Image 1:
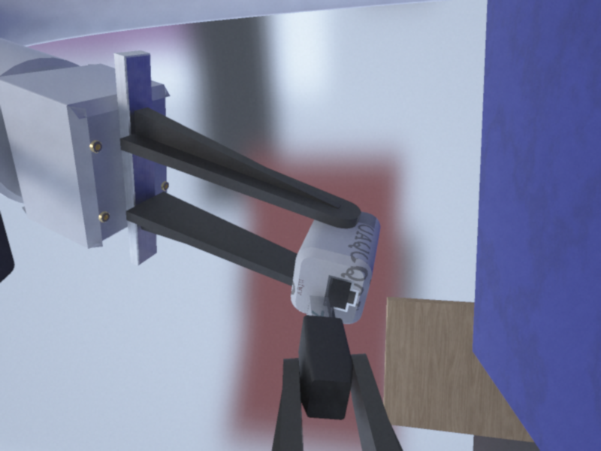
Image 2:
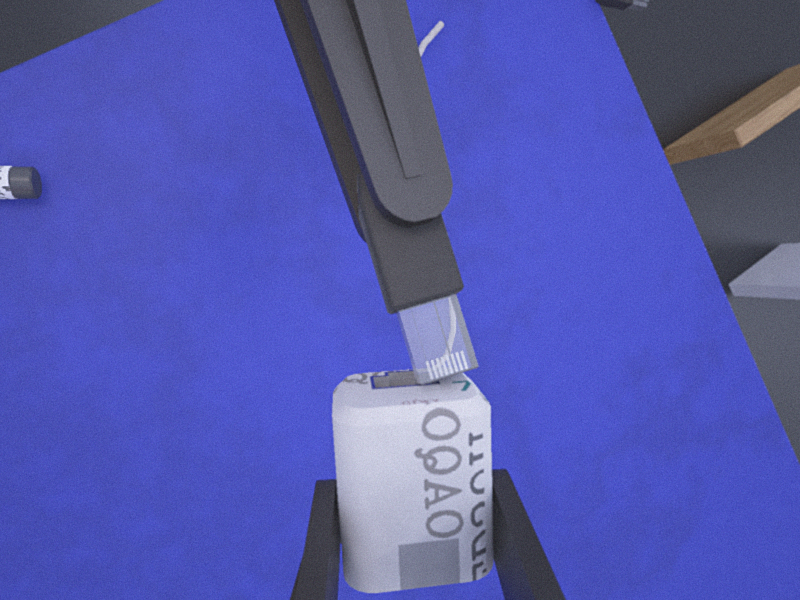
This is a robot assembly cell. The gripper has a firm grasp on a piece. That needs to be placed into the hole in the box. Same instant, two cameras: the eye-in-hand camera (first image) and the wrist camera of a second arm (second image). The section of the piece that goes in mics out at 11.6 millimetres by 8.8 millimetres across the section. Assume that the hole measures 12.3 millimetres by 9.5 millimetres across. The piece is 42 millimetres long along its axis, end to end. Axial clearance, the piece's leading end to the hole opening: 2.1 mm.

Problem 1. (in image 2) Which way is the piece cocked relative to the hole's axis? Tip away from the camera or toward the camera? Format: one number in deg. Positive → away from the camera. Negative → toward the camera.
-13.5
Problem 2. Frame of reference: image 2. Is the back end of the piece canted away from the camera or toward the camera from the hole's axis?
Away
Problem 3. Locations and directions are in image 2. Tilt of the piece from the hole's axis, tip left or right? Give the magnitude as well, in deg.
14.6 deg right
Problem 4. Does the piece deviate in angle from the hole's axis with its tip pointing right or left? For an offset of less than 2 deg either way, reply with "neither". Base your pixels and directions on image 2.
Right
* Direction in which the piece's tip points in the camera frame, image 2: [0.29, 0.95, -0.08]
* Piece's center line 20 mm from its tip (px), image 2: [417, 278]
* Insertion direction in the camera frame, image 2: [0.05, 0.99, 0.16]
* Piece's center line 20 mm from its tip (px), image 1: [321, 345]
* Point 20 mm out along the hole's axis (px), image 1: [326, 335]
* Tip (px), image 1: [316, 310]
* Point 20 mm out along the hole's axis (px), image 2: [399, 284]
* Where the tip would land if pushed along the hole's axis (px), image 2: [447, 386]
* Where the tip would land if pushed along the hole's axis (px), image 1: [317, 306]
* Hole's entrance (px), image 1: [338, 293]
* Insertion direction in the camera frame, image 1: [0.26, -0.48, 0.84]
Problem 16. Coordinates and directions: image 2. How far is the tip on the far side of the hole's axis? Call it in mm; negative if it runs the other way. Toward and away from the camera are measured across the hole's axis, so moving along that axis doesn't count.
-4.8
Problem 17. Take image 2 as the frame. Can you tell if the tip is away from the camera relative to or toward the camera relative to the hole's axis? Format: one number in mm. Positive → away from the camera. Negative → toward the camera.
-4.8
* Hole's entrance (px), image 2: [403, 380]
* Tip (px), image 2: [447, 375]
